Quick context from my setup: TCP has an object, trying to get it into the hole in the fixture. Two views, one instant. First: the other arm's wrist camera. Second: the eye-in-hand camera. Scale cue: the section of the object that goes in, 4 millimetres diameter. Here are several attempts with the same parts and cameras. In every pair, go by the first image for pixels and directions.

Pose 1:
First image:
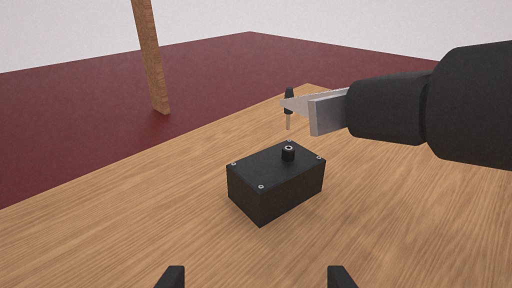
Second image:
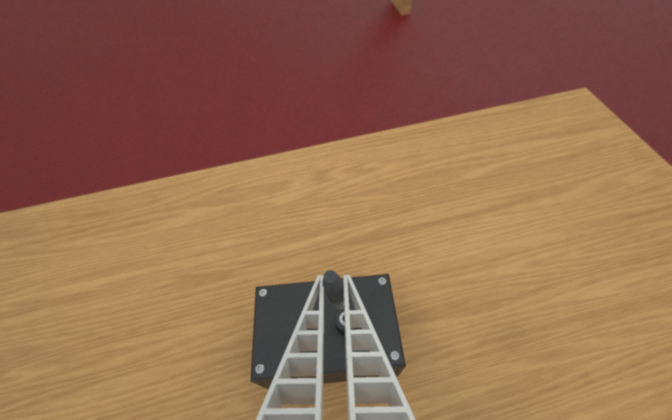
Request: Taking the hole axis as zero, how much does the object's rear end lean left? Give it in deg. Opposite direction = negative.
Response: 1.3
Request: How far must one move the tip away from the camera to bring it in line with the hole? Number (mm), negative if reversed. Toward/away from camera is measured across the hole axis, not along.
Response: 1.3
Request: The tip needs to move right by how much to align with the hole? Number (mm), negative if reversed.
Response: 2.1
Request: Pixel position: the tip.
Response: [287, 129]
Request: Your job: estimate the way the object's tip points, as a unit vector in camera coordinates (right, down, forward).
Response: [0.03, 0.82, 0.57]

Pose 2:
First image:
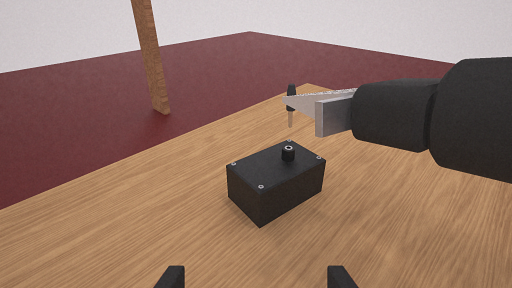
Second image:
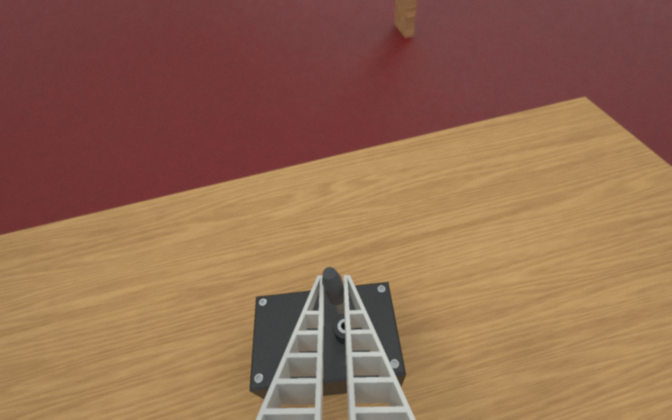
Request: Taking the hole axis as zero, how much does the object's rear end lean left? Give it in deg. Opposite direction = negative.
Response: 1.7
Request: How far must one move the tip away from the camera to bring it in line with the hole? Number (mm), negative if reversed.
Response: -0.1
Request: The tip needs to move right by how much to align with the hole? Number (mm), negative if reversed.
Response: 0.0
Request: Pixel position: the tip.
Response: [290, 126]
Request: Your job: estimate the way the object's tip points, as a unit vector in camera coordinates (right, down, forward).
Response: [0.03, 0.85, 0.53]

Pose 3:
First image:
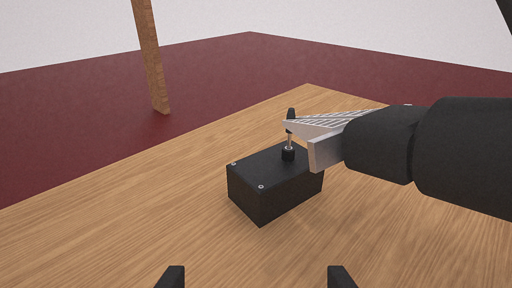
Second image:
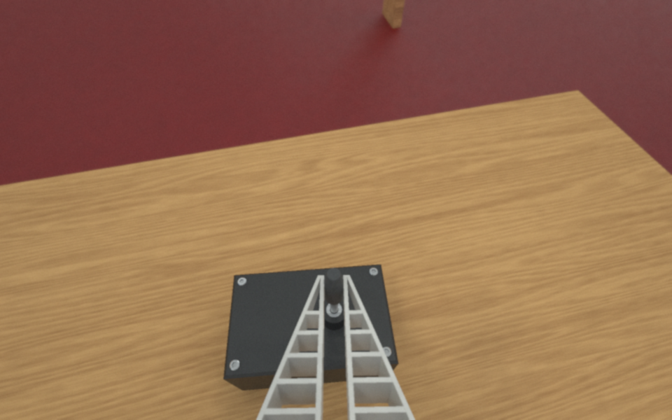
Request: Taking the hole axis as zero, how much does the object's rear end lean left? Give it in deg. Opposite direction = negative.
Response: 0.0
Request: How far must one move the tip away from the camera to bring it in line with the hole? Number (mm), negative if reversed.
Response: 0.0
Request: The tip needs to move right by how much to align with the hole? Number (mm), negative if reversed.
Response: 0.0
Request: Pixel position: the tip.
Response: [288, 147]
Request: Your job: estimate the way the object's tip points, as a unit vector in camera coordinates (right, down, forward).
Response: [0.00, 0.86, 0.52]

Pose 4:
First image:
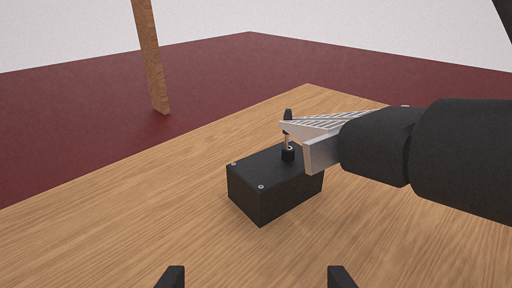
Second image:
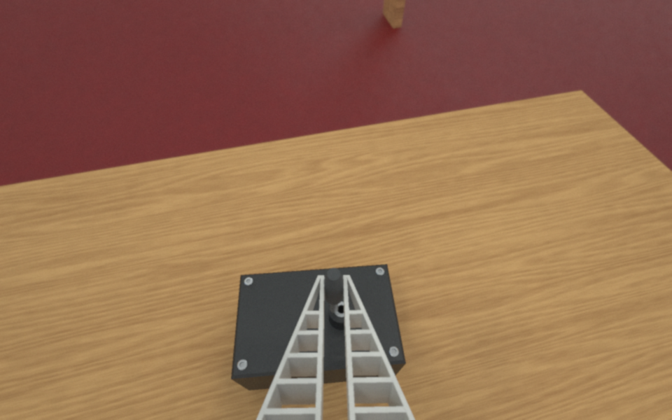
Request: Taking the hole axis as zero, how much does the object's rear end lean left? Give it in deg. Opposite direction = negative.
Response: 0.0
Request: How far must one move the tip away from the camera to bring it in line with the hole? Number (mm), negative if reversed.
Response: 2.5
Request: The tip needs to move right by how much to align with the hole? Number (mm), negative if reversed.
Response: 2.7
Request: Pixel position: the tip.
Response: [285, 148]
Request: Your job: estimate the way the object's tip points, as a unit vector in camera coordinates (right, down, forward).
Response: [0.00, 0.86, 0.52]

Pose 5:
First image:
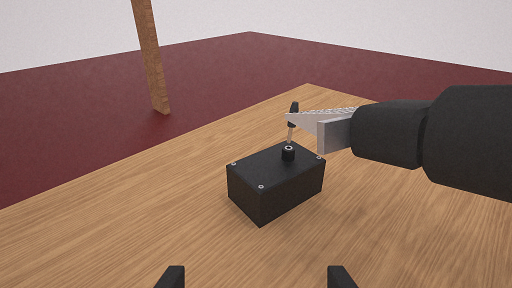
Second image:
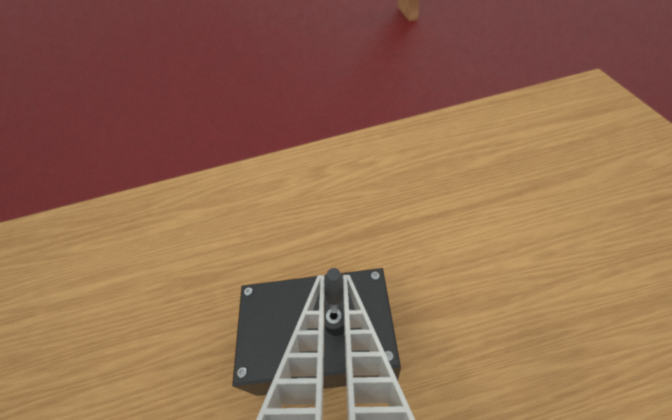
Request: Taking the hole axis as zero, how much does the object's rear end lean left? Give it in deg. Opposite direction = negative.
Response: -5.1
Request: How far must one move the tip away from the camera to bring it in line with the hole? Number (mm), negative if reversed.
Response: -1.7
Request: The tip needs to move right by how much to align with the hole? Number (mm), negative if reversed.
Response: 0.5
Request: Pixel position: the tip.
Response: [288, 142]
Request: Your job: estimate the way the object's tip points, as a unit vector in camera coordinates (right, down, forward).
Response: [-0.10, 0.88, 0.46]
